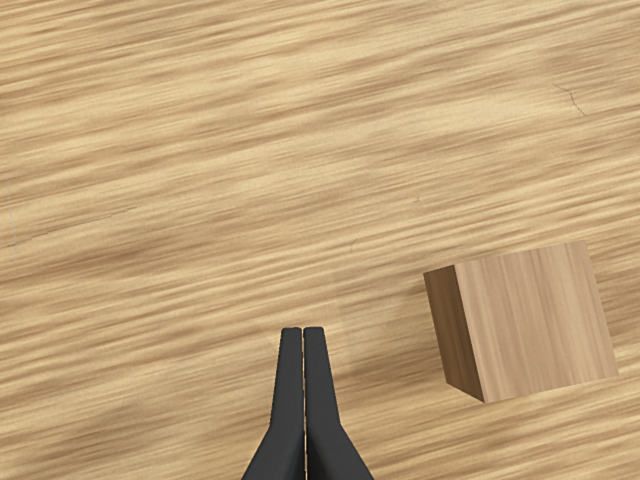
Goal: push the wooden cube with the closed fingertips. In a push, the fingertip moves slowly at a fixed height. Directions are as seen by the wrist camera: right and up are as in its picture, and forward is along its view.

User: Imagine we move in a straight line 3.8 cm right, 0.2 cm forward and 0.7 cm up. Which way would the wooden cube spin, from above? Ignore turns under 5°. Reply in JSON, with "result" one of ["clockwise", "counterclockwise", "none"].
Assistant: {"result": "none"}

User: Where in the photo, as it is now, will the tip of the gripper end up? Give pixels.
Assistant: [460, 328]

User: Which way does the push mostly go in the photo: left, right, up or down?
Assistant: right

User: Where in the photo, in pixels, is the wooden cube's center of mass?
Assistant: [509, 318]

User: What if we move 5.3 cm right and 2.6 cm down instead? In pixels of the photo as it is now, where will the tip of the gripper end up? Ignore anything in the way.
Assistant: [523, 467]

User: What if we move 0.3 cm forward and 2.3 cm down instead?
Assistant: [303, 449]

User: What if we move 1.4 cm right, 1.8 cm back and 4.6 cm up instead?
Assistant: [368, 155]
